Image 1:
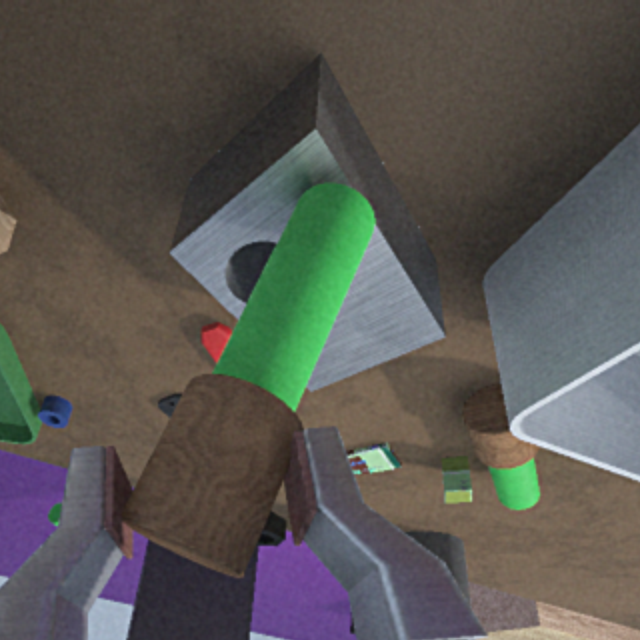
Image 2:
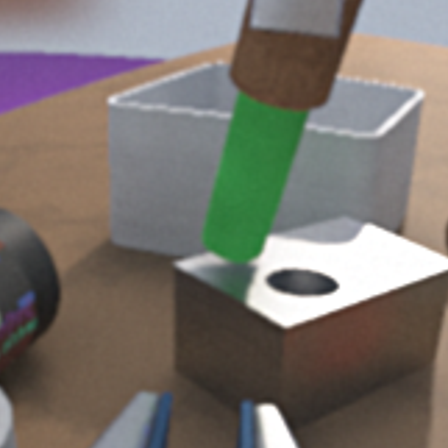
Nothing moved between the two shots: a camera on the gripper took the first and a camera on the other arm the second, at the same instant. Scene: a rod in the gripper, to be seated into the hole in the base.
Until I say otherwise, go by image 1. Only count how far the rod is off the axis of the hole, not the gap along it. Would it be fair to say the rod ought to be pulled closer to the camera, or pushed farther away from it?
pushed
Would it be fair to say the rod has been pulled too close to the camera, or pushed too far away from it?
pulled
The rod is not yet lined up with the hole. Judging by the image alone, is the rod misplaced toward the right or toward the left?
Toward the right
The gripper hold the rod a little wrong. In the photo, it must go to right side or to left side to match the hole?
Left side
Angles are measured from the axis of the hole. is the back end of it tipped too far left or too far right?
left
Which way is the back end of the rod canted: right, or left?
It's canted left.
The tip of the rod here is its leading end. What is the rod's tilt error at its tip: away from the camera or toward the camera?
The tip is off by 10° toward the camera.
